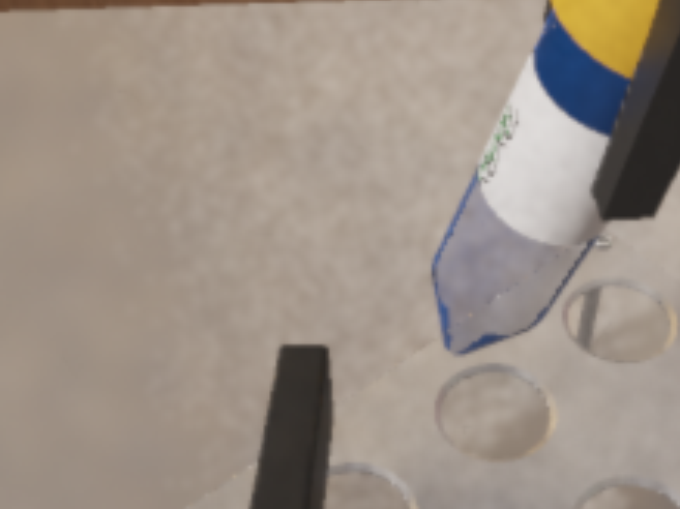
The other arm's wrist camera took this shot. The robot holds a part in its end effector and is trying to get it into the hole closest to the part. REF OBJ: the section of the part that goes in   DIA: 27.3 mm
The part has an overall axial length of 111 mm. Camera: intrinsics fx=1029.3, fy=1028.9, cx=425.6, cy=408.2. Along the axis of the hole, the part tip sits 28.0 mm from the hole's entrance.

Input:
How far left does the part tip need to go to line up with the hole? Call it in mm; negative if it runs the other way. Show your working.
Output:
Tip at x=456, y=343, hole at x=495, y=411
Gap along the axis ≈ 28.0 mm
Pushed straight in, it lands at x=453, y=414
Its miss has a component of 41.3 px left
Scale that way ≈ 3.88 px/mm
Offset = 41.3 / 3.88 = 10.6 mm
Answer: -10.6

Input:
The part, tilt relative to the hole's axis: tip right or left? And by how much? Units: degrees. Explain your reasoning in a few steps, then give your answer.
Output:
Tip at x=456, y=343
50 mm back along its center line: x=536, y=205
If it were straight, that would be at x=464, y=178
The difference has a component of 73.6 px right
At about 5.11 px/mm, that's 73.6 / 5.11 = 14.4 mm
Its rear end leans asin(14.4 / 50) = 17° that way, so its tip points left
Answer: left, 17 degrees

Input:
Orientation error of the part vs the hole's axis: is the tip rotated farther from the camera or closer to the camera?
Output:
farther

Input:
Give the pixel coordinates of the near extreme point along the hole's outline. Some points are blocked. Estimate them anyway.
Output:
x=493, y=456

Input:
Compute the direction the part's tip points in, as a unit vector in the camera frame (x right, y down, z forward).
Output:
[-0.28, 0.49, 0.83]

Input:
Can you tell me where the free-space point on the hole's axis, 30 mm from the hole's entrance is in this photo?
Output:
x=502, y=334
